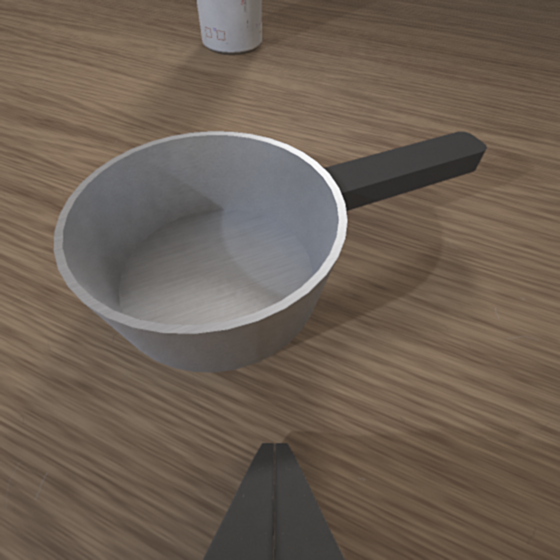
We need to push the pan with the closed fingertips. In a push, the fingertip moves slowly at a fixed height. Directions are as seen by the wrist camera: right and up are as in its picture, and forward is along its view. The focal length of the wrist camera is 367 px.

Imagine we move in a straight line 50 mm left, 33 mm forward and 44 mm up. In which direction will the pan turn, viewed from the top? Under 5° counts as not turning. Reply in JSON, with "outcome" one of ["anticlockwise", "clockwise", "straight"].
{"outcome": "clockwise"}

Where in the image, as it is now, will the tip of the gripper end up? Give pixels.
(174, 330)
